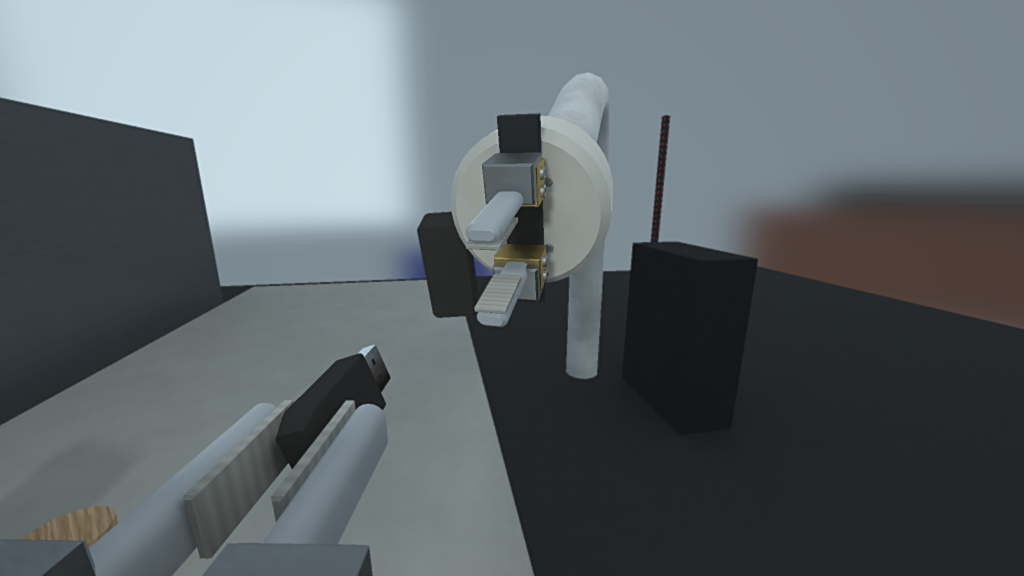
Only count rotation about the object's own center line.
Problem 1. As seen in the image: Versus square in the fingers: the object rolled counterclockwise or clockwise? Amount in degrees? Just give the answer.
Counterclockwise, 19°
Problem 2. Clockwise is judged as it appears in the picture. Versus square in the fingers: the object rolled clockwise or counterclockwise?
Counterclockwise
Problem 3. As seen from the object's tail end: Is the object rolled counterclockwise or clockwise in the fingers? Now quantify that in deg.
Counterclockwise, 19°
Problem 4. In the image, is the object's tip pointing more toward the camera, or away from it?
Away
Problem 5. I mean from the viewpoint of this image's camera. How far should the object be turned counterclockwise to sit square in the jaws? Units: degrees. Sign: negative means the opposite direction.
-19
